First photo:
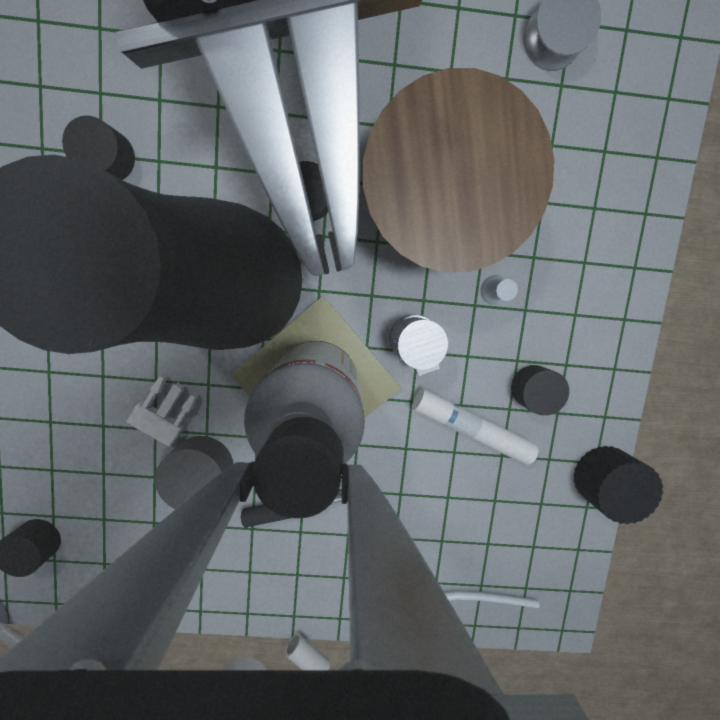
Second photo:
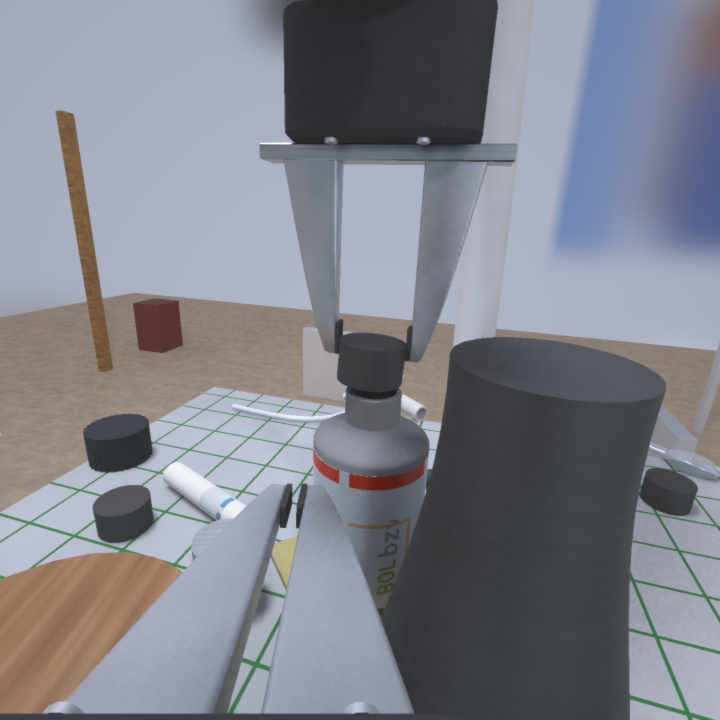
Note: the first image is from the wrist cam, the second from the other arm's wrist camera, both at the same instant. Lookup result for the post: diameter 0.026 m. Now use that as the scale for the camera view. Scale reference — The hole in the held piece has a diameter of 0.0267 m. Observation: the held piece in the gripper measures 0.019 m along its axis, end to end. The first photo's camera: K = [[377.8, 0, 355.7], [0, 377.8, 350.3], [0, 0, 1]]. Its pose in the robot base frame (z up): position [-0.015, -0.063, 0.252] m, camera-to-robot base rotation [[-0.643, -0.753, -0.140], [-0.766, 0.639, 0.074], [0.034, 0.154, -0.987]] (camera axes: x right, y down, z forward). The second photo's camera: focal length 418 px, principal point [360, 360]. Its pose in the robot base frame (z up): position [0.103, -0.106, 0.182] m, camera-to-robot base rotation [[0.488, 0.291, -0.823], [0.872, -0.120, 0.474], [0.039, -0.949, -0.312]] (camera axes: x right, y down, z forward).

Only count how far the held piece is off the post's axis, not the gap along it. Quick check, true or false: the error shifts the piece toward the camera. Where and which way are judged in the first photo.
False
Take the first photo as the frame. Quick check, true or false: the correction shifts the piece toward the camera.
True
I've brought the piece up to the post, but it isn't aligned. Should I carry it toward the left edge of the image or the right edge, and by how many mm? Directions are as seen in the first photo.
The left edge, 3.3 mm
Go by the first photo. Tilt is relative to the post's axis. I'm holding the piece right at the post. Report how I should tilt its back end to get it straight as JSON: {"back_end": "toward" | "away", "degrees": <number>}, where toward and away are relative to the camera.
{"back_end": "toward", "degrees": 2}
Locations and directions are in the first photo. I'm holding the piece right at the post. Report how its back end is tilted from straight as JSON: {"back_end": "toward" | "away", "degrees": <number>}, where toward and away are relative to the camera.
{"back_end": "away", "degrees": 2}
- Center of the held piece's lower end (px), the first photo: [304, 453]
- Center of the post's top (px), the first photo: [298, 443]
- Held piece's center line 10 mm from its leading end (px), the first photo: [300, 465]
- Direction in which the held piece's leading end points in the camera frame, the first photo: [0.02, -0.17, 0.98]
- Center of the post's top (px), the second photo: [373, 390]
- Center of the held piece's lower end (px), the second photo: [369, 379]
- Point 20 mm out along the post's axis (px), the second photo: [376, 348]
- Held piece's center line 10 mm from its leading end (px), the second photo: [371, 359]
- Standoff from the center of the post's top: 3.9 mm
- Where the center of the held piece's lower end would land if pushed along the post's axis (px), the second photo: [368, 387]
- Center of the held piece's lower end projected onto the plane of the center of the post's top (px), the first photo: [305, 449]
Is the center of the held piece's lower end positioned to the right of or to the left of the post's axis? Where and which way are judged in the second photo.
Left
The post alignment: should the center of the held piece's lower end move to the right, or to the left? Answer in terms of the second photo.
Right
